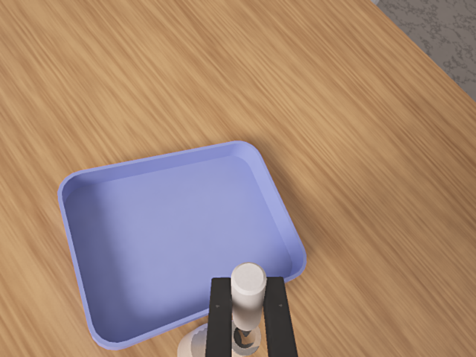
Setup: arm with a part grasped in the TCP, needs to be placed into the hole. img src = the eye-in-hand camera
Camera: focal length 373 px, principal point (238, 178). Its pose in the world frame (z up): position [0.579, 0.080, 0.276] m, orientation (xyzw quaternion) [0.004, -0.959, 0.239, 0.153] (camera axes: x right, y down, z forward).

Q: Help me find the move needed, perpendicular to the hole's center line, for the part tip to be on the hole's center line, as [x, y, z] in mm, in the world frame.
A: [0.0, 0.2, 0.0]

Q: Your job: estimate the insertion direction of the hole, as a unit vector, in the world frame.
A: [0.00, 0.00, -1.00]

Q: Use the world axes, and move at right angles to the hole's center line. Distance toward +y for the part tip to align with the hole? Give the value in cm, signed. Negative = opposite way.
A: 0.02

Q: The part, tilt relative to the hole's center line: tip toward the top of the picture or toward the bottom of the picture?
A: down

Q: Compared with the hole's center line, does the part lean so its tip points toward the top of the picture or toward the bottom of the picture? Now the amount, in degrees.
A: down, 15°

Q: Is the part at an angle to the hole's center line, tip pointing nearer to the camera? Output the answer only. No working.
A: no

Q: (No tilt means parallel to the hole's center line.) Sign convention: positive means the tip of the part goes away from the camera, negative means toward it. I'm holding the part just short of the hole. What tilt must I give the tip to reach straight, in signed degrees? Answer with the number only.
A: -13

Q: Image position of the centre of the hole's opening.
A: (244, 335)

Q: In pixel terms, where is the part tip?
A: (245, 334)

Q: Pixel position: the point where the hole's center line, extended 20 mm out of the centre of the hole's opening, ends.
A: (260, 330)

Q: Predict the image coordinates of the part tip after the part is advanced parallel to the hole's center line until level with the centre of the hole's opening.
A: (244, 335)

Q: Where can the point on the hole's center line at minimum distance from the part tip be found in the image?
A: (245, 335)

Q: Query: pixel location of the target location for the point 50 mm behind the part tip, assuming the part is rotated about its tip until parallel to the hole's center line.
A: (293, 318)
